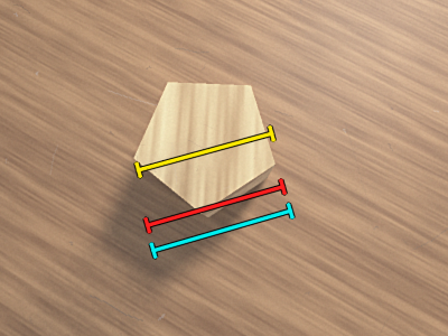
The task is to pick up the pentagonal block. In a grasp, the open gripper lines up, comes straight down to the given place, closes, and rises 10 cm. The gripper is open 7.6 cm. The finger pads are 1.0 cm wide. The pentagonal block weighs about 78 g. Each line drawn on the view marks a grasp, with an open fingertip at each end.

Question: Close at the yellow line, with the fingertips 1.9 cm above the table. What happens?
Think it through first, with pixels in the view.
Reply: Open fingertips: (138, 170) and (271, 133)
Way in: clear.
The fingers overlap it by 2.5 cm from their tips.
Width at the pads: 6.4 cm
Once gripped, the pads press on it about 5° from head-on.
Weight: about 78 g
Center of mass: (209, 149), 0.4 cm horizontally from the middle of where it's gripped
The pads can hold that.
Answer: It's held firmly, and lifts cleanly.
